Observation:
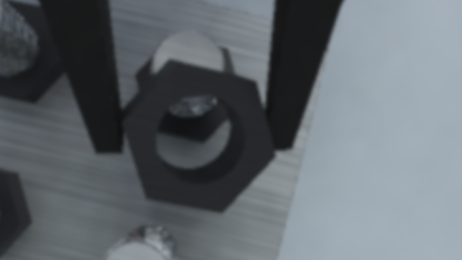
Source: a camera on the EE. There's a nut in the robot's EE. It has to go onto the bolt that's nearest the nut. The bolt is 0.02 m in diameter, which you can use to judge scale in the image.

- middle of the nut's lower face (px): (189, 128)
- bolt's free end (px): (188, 64)
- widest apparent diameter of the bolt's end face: 69 px
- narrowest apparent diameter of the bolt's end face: 67 px
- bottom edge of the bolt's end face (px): (188, 98)
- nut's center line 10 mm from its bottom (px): (196, 134)
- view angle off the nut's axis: 12 degrees
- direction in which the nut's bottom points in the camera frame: [-0.20, -0.28, 0.94]
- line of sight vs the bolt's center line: 10 degrees
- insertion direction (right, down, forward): [-0.04, -0.06, 1.00]

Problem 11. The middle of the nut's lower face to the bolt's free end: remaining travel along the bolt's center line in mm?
Hard to tell from nearly end-on: roughly 0 to 8 mm. A side view would help.
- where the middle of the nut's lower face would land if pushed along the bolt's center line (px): (189, 129)
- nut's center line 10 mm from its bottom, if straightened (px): (189, 125)

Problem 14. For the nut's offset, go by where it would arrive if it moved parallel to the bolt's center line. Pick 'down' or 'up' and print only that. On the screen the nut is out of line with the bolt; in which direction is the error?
down

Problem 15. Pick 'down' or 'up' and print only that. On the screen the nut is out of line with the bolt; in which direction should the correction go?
up

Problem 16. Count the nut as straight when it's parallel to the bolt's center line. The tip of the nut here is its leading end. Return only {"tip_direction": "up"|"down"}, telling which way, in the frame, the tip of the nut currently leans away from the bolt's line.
{"tip_direction": "up"}

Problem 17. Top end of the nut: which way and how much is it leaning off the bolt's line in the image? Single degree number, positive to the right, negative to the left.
9°

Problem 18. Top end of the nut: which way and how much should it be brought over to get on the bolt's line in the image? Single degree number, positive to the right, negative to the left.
-9°
